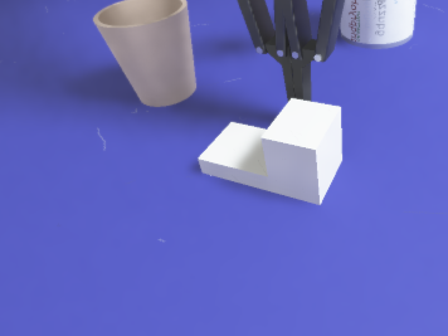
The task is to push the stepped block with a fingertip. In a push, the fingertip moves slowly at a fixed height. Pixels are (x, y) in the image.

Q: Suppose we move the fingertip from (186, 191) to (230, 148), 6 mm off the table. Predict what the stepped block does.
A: It slides, and turns clockwise by about 25° (seen from above).
